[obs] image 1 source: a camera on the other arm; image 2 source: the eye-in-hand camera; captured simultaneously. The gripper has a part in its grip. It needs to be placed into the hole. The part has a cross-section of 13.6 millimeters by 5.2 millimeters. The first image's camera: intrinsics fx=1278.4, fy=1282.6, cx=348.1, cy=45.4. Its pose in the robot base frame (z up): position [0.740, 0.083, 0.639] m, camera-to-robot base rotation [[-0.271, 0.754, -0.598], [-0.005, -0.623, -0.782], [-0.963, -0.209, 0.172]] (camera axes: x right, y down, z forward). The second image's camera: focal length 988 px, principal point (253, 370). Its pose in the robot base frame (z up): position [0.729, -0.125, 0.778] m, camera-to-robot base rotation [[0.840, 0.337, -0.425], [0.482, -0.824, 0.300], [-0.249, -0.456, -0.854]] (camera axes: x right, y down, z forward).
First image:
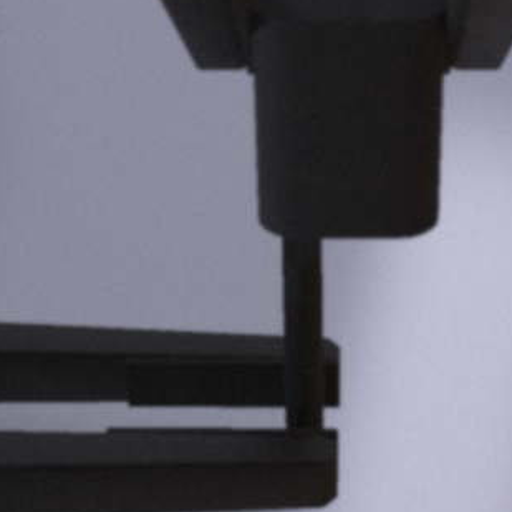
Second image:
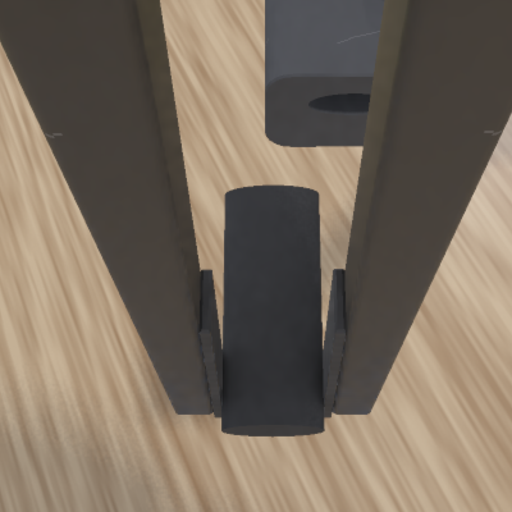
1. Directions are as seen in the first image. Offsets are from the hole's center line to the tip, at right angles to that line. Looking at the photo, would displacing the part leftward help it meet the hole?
No
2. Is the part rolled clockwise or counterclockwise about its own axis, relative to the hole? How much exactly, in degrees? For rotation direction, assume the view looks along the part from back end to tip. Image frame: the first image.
counterclockwise, 1°
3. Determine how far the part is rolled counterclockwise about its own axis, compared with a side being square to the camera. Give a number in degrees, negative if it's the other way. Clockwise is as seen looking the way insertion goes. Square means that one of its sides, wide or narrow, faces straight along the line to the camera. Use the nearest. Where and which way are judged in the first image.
3
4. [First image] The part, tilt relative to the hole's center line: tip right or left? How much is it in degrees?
0°
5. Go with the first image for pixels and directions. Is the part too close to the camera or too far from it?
Too far
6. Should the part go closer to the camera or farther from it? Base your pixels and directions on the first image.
Closer
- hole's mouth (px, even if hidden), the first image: (327, 159)
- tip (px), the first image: (301, 237)
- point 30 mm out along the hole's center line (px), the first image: (329, 375)
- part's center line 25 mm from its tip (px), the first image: (304, 396)
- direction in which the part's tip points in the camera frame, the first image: [0.00, -0.92, -0.39]
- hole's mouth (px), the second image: (353, 104)
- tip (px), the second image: (271, 194)
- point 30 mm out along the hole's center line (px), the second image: (359, 280)
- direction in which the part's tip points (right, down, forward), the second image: [0.00, -0.94, 0.35]
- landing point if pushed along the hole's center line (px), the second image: (271, 90)
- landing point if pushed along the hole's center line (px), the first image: (299, 110)
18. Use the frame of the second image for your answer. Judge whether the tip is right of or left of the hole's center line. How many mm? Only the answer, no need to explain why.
left, 12.3 mm
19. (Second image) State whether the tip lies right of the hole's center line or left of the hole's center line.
left
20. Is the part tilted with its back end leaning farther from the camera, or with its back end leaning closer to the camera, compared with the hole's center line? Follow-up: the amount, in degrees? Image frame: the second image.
0°
